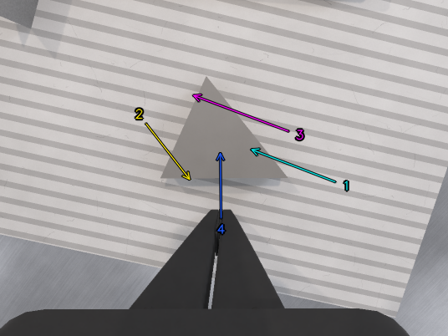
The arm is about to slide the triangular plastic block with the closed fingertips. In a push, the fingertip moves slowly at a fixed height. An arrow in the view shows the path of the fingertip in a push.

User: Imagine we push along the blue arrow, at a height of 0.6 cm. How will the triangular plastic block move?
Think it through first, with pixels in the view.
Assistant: The push goes from [221, 218] to [220, 153].
In the view, it goes mostly up.
The center of mass is at [219, 143].
The push's line passes through the center of mass.
Pushing up, through the center of mass, slides it with almost no turn.
Answer: It slides along with almost no turn.
